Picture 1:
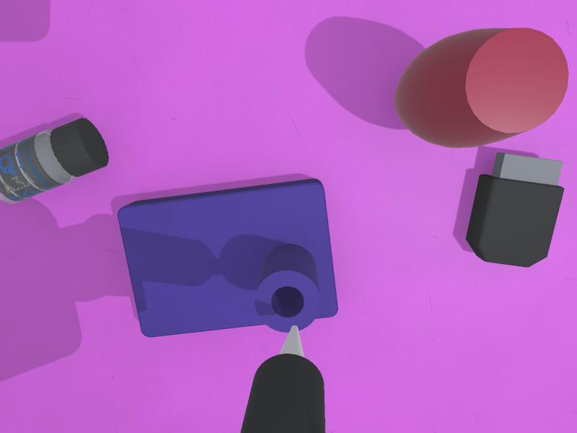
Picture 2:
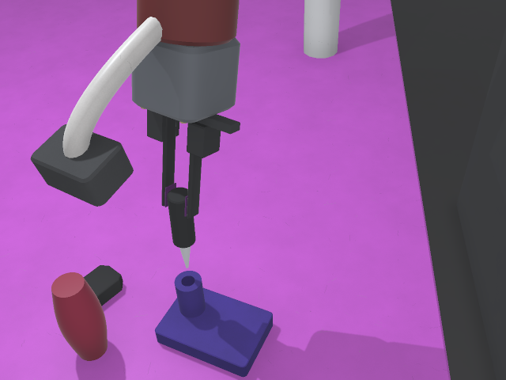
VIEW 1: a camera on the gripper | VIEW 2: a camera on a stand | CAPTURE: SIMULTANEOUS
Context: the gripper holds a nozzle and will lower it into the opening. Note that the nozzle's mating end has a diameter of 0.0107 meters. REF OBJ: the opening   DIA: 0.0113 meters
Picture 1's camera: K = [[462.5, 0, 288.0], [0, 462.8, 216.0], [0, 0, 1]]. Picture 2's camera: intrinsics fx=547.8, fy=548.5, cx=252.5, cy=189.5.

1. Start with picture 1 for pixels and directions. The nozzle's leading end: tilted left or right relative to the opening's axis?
Right
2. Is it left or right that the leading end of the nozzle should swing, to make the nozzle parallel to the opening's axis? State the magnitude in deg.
2° left
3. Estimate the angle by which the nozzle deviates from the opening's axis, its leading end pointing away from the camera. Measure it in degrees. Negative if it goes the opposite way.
-1
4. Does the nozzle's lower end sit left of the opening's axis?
No
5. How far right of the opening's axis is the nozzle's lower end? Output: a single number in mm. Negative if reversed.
2.7
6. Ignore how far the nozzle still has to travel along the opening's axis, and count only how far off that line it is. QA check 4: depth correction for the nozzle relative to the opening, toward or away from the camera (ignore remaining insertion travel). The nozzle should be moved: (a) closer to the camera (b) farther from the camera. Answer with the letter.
a
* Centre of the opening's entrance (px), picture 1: (287, 301)
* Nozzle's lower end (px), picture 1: (294, 328)
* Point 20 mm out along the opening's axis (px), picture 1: (286, 327)
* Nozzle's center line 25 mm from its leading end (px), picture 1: (290, 370)
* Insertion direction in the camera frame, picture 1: [0.02, -0.20, 0.98]
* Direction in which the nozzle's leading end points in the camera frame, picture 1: [0.06, -0.21, 0.98]
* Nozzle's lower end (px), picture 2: (187, 267)
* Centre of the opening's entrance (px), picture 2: (188, 280)
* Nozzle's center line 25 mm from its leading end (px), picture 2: (185, 246)
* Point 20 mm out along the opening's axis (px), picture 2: (185, 264)
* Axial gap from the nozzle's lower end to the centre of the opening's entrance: 11.4 mm
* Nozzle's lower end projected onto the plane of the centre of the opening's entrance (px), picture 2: (188, 276)
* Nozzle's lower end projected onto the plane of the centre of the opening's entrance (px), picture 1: (294, 314)
